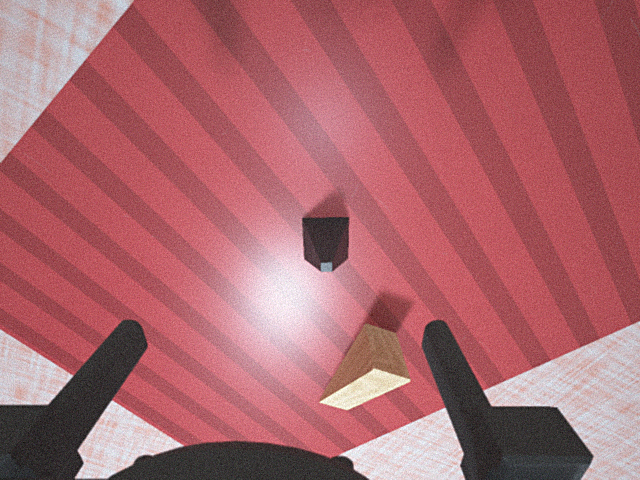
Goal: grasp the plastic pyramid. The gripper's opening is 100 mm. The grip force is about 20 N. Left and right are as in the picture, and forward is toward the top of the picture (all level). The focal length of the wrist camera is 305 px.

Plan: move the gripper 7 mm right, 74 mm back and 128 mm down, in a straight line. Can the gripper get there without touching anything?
No.

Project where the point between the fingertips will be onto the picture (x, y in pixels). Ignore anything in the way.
(314, 293)
